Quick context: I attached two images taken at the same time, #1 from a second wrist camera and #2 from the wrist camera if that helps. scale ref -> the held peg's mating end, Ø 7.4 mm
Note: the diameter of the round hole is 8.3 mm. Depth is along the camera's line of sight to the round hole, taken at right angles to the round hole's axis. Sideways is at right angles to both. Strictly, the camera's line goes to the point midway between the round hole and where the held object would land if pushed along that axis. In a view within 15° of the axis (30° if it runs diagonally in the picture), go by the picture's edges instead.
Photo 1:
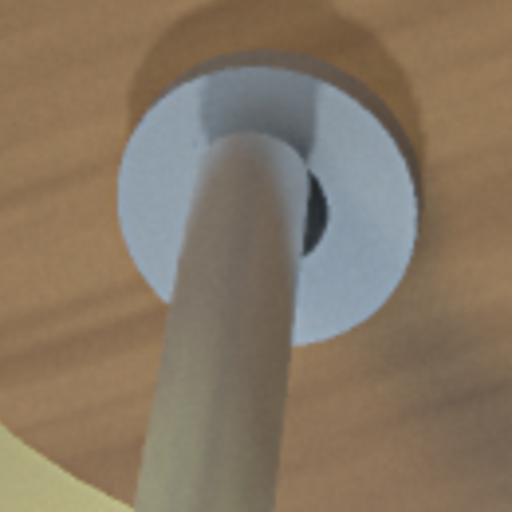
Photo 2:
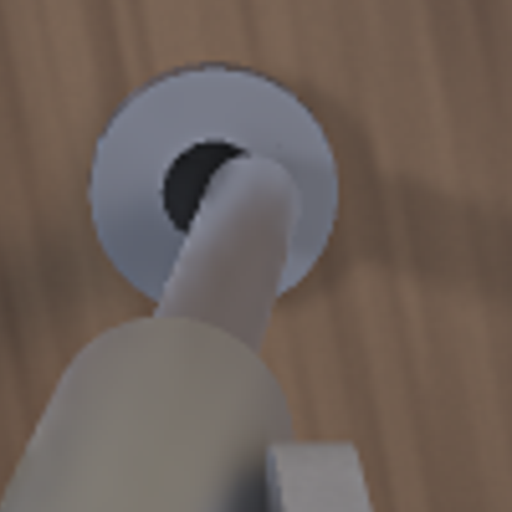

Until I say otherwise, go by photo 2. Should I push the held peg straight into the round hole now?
No. Tilt the held peg's back end 10° right and 4° up in the image, pivoting on its tip. Shift the held peg 0.3 cm left. Then guide it straight in.
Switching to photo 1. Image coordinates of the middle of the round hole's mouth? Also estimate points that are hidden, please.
[265, 209]
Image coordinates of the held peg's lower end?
[251, 176]
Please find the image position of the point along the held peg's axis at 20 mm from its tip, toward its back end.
[224, 365]
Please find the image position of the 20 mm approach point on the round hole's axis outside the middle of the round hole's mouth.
[205, 350]
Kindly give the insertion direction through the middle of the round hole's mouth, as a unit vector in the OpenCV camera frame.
[0.18, -0.31, 0.93]
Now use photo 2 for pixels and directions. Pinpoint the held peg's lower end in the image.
[254, 198]
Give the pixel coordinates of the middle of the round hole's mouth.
[214, 192]
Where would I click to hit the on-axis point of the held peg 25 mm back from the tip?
[213, 313]
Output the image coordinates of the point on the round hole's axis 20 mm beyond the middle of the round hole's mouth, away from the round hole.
[228, 263]
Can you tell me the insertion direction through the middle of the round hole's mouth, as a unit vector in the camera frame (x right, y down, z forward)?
[-0.02, -0.05, 1.00]
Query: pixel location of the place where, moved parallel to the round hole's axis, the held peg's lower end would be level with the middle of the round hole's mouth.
[252, 193]
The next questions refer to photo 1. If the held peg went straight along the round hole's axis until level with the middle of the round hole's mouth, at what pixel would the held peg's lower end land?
[256, 165]
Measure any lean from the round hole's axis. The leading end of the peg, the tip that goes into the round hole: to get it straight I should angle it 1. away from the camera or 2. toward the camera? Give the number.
1
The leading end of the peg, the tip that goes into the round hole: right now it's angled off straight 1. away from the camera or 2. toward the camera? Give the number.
2
